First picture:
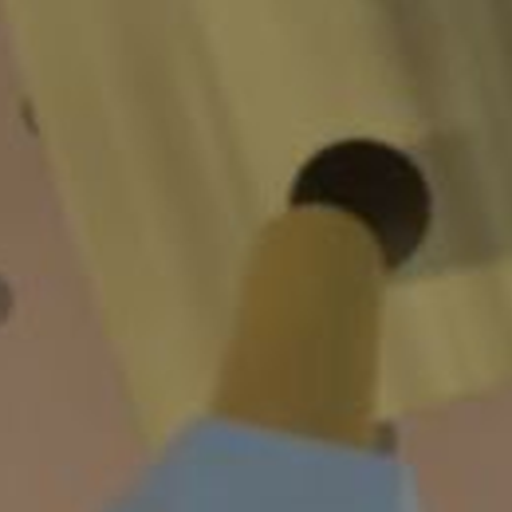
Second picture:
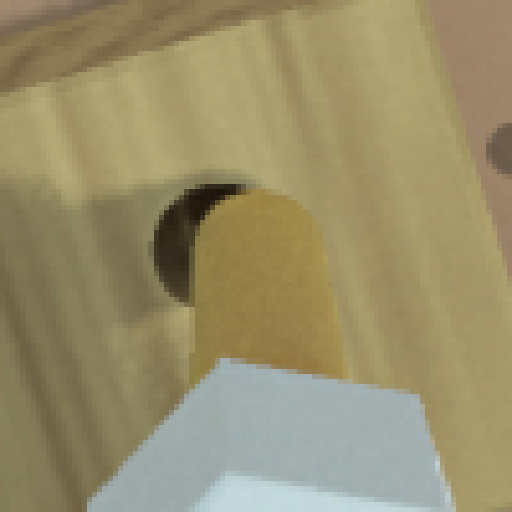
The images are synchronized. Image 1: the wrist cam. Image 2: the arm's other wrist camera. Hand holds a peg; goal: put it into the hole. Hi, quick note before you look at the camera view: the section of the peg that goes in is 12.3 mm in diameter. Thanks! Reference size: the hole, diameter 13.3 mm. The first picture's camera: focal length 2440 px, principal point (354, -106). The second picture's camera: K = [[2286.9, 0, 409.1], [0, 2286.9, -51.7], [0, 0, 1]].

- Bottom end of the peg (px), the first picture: (315, 272)
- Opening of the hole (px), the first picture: (359, 208)
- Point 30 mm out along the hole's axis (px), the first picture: (361, 313)
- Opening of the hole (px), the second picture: (219, 249)
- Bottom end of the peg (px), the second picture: (258, 254)
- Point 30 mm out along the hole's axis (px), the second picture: (208, 347)
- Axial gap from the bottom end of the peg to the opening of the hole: 11.1 mm
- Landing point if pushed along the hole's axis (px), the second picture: (260, 222)
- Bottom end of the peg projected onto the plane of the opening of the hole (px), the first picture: (316, 236)
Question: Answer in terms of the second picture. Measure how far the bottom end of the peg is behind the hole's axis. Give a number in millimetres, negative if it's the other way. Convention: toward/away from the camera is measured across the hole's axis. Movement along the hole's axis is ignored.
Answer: -3.0
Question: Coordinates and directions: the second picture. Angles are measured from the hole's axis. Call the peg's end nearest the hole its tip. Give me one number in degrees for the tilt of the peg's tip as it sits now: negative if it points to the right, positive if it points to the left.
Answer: +2°
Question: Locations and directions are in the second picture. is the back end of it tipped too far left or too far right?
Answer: right
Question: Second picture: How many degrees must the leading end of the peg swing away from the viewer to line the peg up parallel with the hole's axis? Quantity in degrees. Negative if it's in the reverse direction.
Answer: 0
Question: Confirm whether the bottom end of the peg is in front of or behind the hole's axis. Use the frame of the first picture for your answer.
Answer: Behind
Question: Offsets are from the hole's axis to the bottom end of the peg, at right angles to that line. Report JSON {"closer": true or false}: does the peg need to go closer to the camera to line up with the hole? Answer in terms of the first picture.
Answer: {"closer": true}
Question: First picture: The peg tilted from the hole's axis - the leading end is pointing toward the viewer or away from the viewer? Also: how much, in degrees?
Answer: 0°
